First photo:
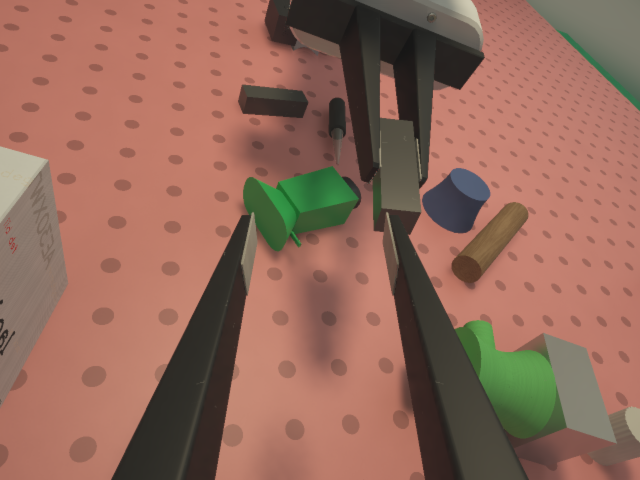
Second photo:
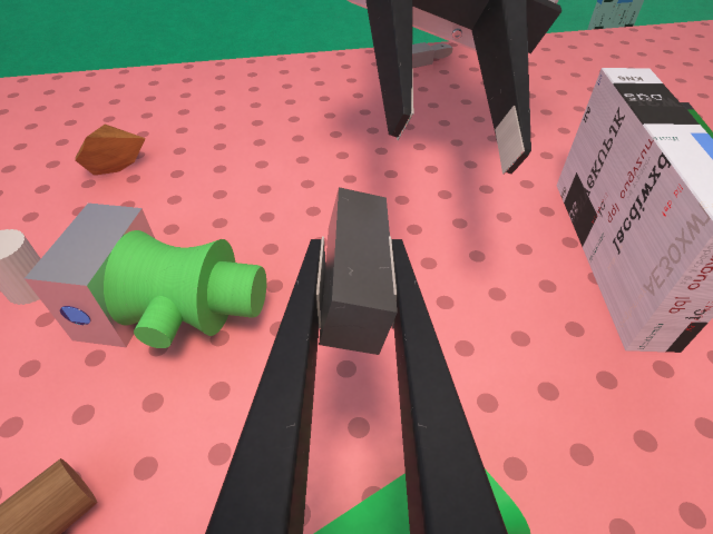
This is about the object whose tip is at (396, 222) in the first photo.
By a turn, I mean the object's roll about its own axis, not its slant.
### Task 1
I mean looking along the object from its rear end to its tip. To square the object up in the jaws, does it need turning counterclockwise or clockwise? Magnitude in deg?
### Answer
Counterclockwise, 14.1°
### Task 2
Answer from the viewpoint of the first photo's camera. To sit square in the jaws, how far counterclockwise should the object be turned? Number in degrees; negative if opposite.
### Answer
-14.1
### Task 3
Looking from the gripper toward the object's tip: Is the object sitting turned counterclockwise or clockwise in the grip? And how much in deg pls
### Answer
Clockwise, 14.1°
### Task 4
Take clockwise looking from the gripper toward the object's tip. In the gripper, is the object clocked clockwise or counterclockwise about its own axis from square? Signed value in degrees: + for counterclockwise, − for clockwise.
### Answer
-14.1
